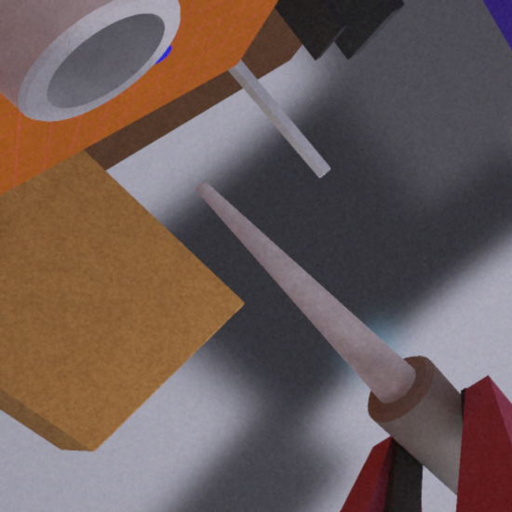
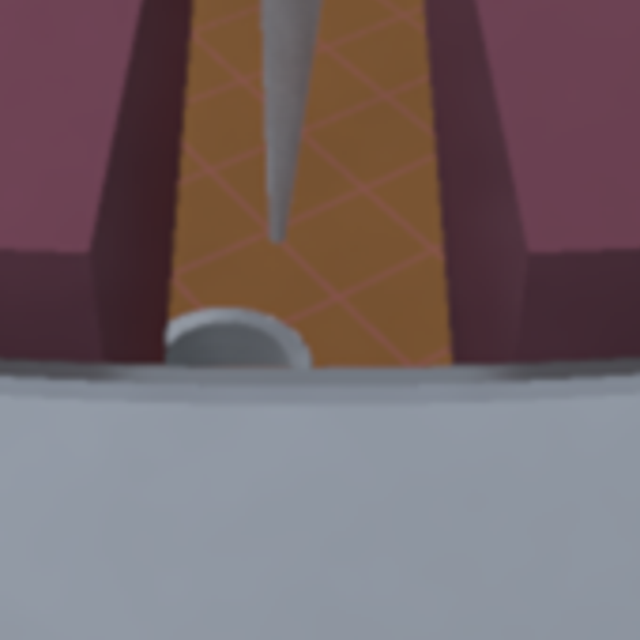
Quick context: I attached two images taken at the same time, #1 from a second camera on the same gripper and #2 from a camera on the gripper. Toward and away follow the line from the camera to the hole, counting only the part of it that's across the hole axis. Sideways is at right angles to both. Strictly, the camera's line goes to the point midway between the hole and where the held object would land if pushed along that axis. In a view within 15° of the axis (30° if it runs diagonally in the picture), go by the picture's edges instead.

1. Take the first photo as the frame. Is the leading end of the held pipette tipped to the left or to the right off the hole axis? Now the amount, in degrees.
left, 0.4°

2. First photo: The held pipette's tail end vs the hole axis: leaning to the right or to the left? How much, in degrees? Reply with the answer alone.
right, 0.4°

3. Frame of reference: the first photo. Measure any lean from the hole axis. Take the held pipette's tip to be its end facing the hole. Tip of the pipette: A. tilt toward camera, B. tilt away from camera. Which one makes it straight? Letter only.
B

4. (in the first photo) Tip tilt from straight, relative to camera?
8.6° toward the camera.

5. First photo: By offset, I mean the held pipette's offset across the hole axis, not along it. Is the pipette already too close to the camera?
No

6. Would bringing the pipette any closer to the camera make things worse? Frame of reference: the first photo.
No
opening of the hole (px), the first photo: [109, 62]
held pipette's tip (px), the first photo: [200, 185]
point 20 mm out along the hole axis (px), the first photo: [253, 215]
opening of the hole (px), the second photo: [224, 367]
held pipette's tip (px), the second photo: [277, 238]
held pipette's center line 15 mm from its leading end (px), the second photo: [284, 121]
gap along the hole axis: 13 mm
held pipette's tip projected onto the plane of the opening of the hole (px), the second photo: [278, 321]
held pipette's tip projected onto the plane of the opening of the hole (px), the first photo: [114, 97]
